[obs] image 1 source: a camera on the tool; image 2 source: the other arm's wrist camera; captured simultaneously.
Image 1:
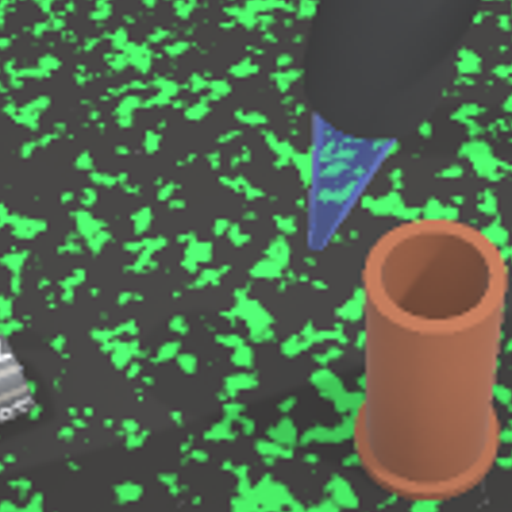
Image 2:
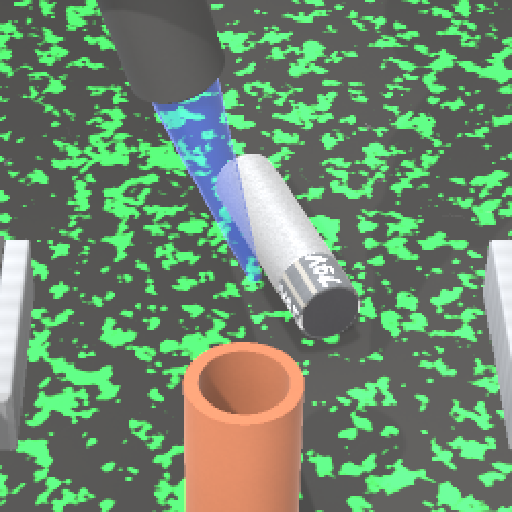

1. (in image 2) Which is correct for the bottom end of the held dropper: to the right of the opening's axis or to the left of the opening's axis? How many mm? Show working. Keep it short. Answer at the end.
Leading end at (254,276), opening at (244,382)
Gap along the axis ≈ 9.2 mm
Pushed straight in, it lands at (253,317)
Its miss has a component of 8.4 px to the right
Scale that way ≈ 5.92 px/mm
Offset = 8.4 / 5.92 = 1.4 mm
=> Right, 1.4 mm
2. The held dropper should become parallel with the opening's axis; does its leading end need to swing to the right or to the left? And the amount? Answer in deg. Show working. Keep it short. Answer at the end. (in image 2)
Leading end at (254,276)
50 mm back along its center line: (171,53)
If it were straight, that would be at (259,21)
The difference has a component of 87.0 px to the left
At about 6.68 px/mm, that's 87.0 / 6.68 = 13.0 mm
Its top leans asin(13.0 / 50) = 15° that way, so its leading end points to the right
=> Left, 15°
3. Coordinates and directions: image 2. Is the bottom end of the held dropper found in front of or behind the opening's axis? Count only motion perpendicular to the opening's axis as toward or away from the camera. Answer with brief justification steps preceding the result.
Image 2: leading end at (254,276), opening at (244,382)
Image 1: leading end at (316,242), opening at (435,274)
Let g be the gap along the axis, d the offset away from image 2's camera, and s the offset to the right in image 2
s ≈ 1.4 mm
In image 2 it looks 17.8 mm out along the axis: 0.73 g + 0.68 d = 17.8
In image 1 it looks -16.2 mm across the axis (right is positive): -0.97 d - 0.23 s = -16.2
Solving: g = 9.1 mm, d = 16.4 mm
=> Behind
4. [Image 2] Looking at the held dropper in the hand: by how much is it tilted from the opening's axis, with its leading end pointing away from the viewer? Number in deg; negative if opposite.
7
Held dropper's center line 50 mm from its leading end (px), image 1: (376,63)
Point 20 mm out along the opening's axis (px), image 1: (440,187)
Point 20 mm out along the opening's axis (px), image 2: (245,290)
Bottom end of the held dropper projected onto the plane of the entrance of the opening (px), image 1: (318,280)
